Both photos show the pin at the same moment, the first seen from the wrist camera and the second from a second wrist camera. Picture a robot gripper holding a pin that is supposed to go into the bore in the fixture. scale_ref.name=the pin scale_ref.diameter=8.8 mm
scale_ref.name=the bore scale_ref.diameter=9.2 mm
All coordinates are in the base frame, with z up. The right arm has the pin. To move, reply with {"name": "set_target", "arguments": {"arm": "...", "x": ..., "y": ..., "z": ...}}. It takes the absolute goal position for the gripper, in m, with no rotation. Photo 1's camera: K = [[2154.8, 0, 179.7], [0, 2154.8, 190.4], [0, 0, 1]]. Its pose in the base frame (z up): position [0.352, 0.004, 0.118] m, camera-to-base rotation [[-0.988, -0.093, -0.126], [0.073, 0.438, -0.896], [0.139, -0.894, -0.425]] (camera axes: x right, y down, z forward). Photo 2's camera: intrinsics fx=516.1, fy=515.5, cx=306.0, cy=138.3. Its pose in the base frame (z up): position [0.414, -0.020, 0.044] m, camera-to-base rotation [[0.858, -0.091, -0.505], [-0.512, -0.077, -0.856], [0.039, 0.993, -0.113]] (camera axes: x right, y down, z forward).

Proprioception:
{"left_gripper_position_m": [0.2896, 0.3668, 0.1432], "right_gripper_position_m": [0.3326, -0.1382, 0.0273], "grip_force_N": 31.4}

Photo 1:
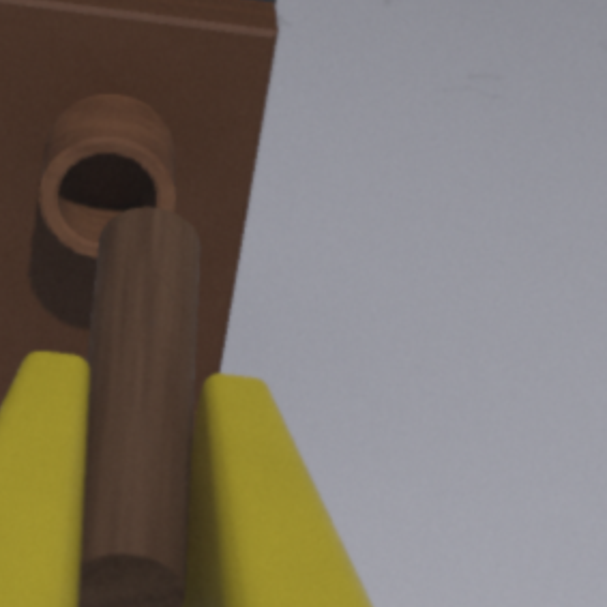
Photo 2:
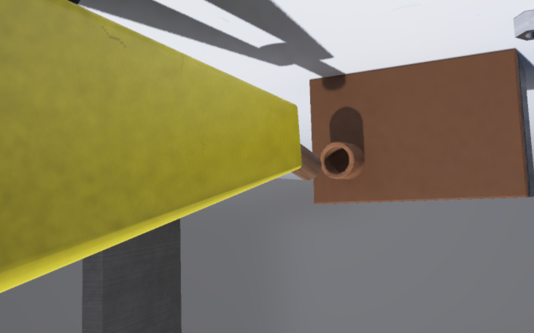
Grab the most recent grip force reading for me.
31.4 N

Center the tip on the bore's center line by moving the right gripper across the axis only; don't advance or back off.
{"name": "set_target", "arguments": {"arm": "right", "x": 0.3363, "y": -0.1385, "z": 0.0247}}
